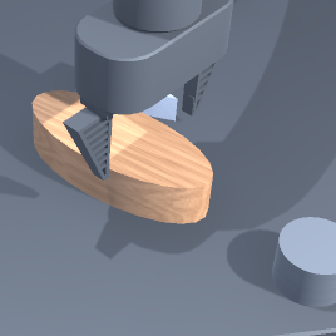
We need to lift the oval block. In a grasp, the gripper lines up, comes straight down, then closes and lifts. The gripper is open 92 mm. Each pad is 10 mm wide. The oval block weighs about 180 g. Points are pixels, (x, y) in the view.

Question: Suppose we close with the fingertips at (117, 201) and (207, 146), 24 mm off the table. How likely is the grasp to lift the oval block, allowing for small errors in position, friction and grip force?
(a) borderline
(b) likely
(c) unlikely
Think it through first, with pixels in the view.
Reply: Way in: clear.
The fingers overlap it by 13 mm from their tips.
Width at the pads: 59 mm
Once gripped, the pads press on it about 15° from head-on.
Weight: about 180 g
Center of mass: (117, 154), 42 mm horizontally from the middle of where it's gripped
The pads can hold that.
Answer: b
